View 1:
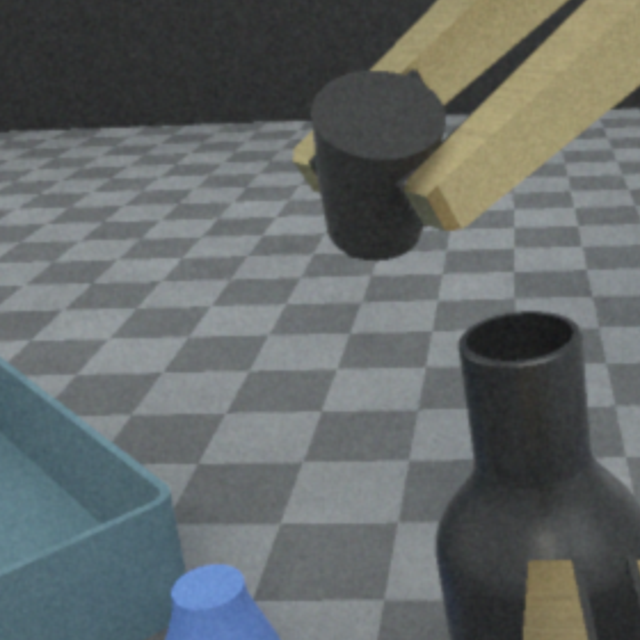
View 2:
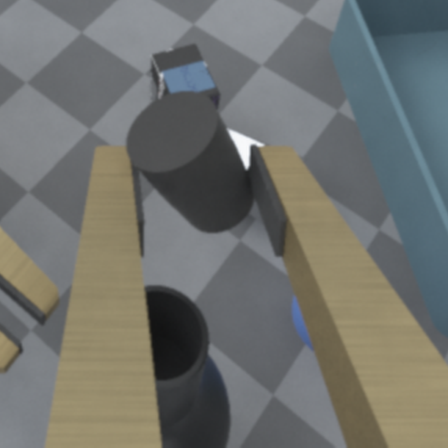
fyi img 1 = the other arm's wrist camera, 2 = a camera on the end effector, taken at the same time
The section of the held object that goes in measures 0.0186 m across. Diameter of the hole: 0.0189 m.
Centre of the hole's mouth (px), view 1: (519, 336)
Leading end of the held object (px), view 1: (374, 225)
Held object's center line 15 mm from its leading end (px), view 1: (377, 157)
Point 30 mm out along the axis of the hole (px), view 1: (501, 170)
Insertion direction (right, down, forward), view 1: [0.12, 0.89, 0.43]
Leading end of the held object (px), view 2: (219, 199)
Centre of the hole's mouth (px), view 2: (158, 333)
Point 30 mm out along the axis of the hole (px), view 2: (168, 266)
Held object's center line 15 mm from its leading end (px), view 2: (189, 156)
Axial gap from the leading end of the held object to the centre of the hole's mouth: 24 mm
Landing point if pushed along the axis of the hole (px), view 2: (207, 255)
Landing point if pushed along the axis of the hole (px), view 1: (396, 352)
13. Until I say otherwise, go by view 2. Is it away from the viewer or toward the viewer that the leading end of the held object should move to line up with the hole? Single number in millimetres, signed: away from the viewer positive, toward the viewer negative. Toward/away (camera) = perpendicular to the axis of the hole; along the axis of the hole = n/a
-21
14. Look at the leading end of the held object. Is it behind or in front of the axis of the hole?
Behind
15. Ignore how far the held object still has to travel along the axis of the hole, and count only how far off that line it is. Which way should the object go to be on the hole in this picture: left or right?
left
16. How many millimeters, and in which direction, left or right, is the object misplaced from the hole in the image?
7 mm, right
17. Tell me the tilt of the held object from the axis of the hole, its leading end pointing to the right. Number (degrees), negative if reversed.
30
